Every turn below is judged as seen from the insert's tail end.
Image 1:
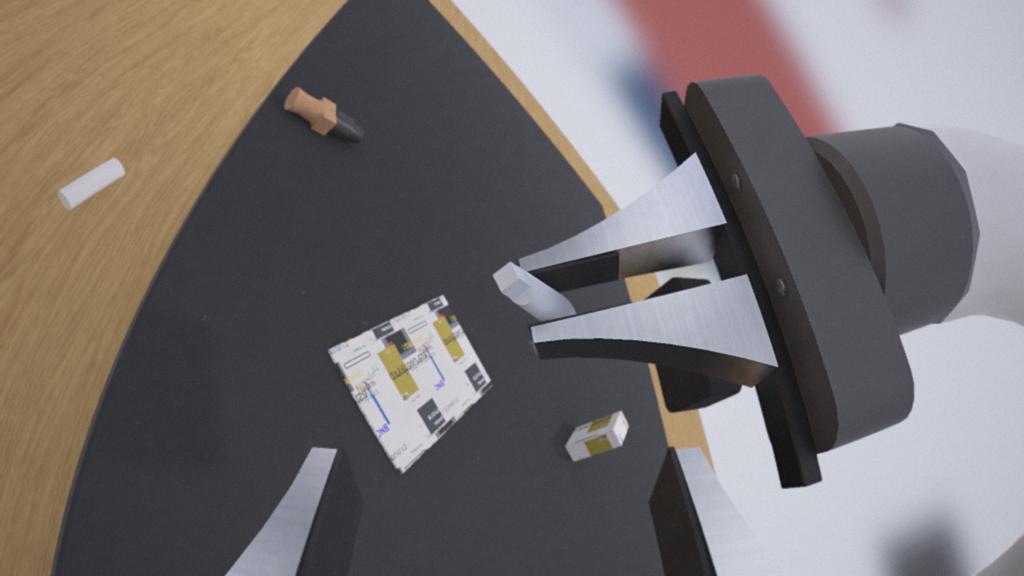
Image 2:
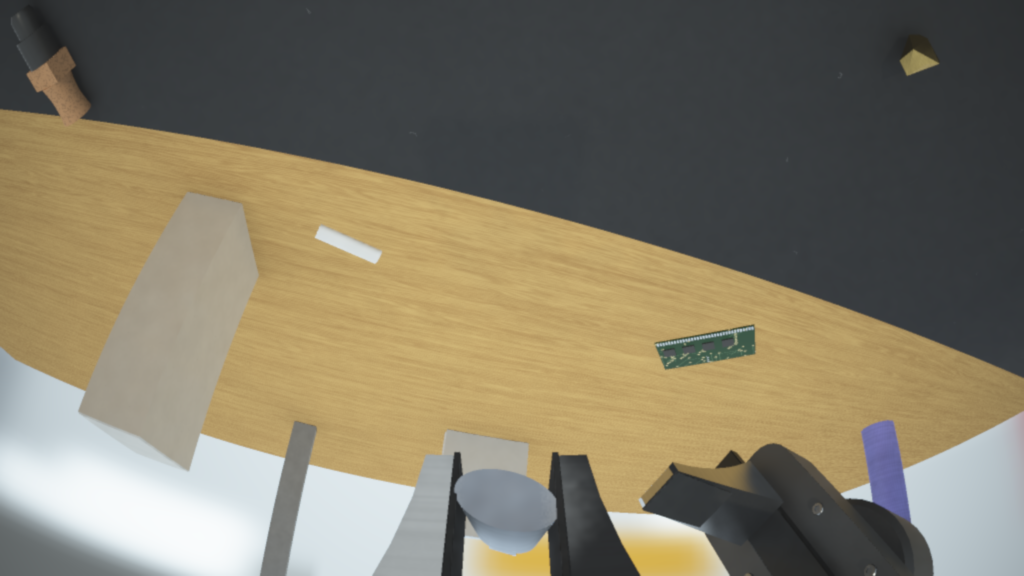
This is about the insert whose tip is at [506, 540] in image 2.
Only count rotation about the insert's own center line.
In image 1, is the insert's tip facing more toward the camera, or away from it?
Toward
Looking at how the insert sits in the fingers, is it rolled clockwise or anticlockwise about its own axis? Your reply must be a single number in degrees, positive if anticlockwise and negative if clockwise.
-17
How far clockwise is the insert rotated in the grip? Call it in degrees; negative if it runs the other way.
17
